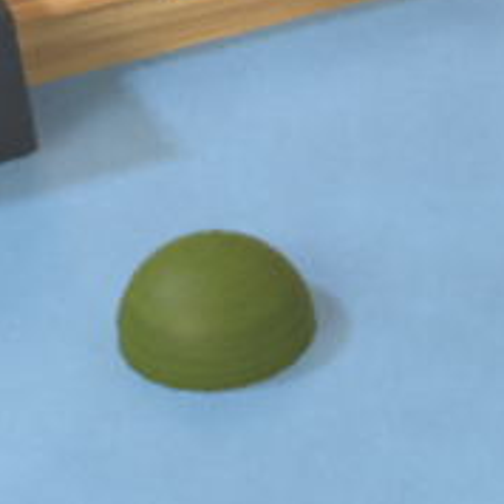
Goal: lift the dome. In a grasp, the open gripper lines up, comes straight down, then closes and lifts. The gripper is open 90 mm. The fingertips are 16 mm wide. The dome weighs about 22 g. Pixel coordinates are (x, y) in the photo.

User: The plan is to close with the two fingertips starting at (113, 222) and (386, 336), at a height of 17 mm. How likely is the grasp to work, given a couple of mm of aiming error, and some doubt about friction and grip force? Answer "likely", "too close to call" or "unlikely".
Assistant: unlikely
